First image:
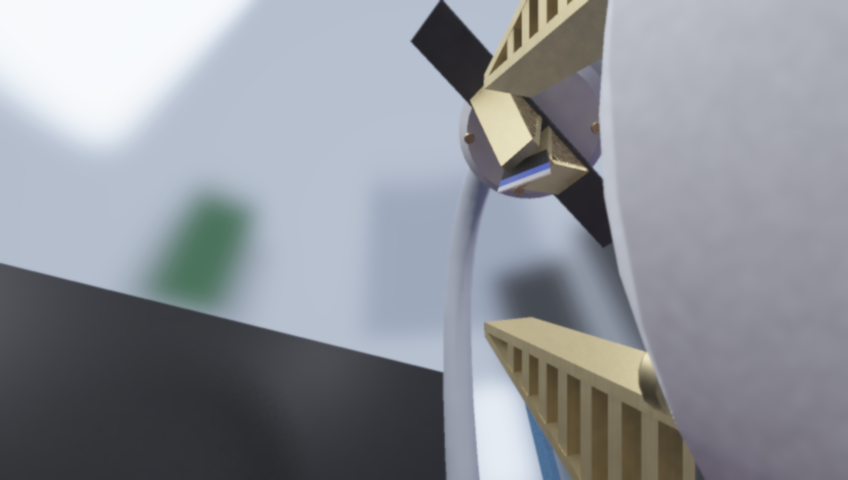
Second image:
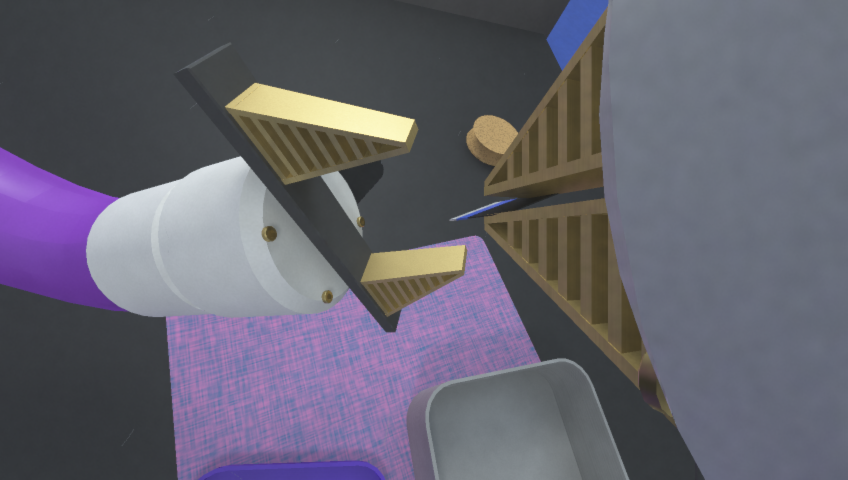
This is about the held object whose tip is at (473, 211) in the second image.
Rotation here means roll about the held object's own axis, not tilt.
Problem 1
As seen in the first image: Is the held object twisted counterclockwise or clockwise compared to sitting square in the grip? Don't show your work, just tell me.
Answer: Clockwise
